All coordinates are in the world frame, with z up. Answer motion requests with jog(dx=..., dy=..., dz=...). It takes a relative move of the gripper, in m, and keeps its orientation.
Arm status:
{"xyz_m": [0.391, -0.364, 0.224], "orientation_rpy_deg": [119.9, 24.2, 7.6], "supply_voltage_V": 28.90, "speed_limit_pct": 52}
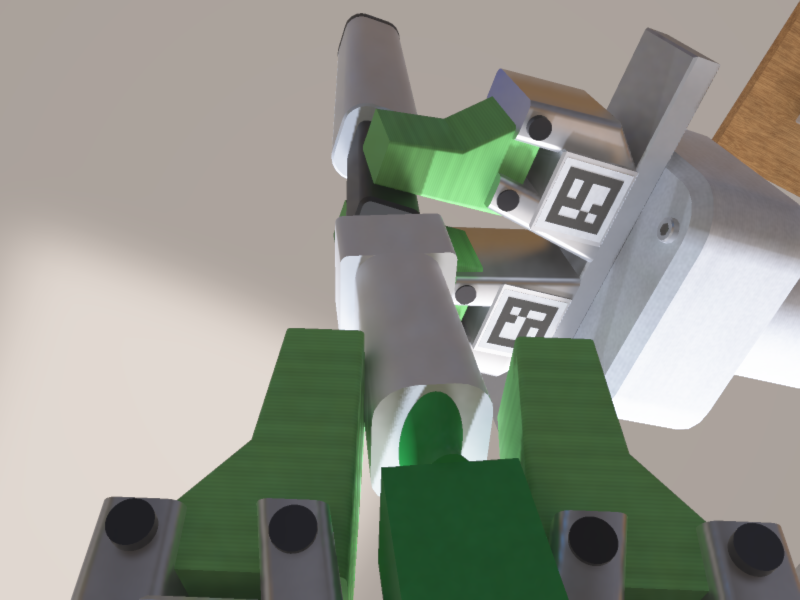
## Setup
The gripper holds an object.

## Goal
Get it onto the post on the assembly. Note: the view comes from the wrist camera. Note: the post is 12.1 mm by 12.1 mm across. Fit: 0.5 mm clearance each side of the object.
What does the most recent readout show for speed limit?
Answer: 52%
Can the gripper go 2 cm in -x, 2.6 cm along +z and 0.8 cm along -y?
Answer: jog(dx=-0.020, dy=-0.008, dz=0.026)
